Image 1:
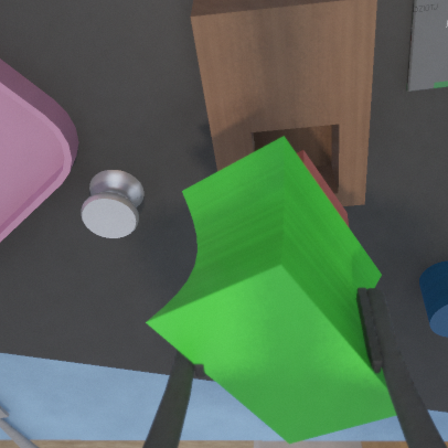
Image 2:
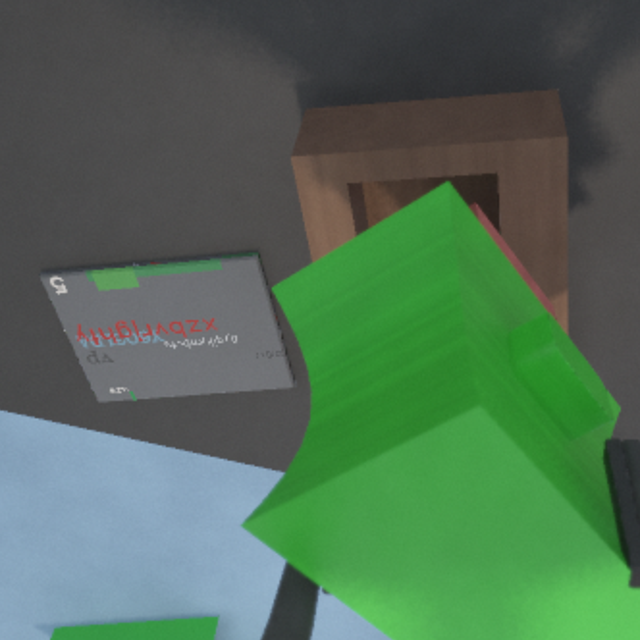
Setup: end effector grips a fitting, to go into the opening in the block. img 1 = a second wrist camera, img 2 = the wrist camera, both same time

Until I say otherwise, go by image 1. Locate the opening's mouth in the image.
(296, 164)
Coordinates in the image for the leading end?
(287, 198)
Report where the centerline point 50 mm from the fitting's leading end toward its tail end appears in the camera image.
(286, 321)
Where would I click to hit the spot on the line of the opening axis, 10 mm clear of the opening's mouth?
(299, 181)
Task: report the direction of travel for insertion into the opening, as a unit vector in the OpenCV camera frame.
[-0.03, -0.66, 0.75]
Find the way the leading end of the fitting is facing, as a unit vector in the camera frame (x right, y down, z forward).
[0.06, -0.64, 0.77]
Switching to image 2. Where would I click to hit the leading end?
(450, 288)
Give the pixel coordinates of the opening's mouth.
(428, 242)
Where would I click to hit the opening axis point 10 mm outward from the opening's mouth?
(427, 270)
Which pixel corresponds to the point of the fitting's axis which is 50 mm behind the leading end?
(476, 501)
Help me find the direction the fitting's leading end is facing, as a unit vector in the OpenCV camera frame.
[-0.05, -0.63, 0.77]
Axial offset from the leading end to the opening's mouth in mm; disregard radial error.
17 mm
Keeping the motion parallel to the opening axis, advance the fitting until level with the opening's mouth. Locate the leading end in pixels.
(451, 238)
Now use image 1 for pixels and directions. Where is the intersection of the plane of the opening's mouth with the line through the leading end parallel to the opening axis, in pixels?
(283, 166)
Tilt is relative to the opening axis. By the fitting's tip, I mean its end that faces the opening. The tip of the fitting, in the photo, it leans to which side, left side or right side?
right
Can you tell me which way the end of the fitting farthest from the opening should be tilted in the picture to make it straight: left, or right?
Right
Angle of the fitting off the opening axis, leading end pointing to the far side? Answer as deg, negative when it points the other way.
2
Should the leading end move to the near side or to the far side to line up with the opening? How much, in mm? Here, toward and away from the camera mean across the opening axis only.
0 mm
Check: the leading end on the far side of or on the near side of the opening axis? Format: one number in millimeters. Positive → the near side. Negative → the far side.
0
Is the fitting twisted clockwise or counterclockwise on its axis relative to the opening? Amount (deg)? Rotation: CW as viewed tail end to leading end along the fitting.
Counterclockwise, 28°
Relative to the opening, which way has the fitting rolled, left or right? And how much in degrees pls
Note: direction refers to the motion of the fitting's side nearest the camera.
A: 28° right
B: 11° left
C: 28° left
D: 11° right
C
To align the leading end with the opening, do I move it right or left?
Right
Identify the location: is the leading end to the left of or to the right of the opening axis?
Left
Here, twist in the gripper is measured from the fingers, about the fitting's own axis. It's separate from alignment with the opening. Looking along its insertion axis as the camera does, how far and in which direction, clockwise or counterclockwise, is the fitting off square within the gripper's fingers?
It's 31° counterclockwise off square in the fingers.
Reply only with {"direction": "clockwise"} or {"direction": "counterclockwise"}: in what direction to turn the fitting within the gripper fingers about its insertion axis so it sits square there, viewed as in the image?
{"direction": "clockwise"}
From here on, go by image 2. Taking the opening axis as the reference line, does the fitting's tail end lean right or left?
Right
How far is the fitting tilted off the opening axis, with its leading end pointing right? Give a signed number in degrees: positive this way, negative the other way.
-5
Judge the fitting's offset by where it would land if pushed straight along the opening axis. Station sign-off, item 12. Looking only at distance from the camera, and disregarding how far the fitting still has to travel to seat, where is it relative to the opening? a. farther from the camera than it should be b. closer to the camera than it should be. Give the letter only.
b
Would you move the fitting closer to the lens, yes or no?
No
